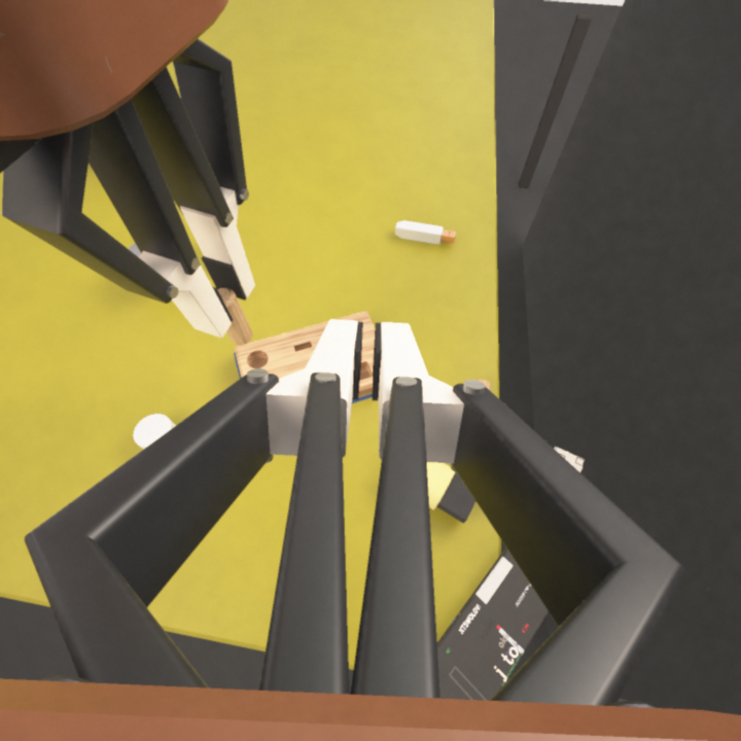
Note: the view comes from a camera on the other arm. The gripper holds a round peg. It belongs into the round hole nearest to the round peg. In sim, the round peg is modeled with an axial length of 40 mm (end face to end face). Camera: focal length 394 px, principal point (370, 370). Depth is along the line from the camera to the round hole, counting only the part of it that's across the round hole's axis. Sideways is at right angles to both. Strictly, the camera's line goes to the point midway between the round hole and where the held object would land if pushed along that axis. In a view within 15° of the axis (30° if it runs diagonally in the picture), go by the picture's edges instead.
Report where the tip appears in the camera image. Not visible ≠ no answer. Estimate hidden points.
(242, 337)
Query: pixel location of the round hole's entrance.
(257, 359)
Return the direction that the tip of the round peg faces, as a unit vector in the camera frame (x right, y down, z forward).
[-0.02, 0.45, 0.89]
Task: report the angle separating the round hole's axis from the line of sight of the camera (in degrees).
33.3°
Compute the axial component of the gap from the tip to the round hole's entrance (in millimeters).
29.6 mm
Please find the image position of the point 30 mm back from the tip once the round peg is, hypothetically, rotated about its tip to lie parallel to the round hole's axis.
(228, 305)
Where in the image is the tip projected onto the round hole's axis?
(247, 333)
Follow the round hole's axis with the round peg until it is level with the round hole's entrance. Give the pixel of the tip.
(253, 362)
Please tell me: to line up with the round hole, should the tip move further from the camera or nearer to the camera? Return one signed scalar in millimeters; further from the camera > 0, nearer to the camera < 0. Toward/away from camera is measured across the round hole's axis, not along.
1.2
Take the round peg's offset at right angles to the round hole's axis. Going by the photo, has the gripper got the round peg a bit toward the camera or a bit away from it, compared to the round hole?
A bit toward the camera, 1.2 mm.
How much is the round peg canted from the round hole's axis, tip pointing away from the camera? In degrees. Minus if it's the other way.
1.7
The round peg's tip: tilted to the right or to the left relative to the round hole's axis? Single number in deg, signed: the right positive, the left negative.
2.0
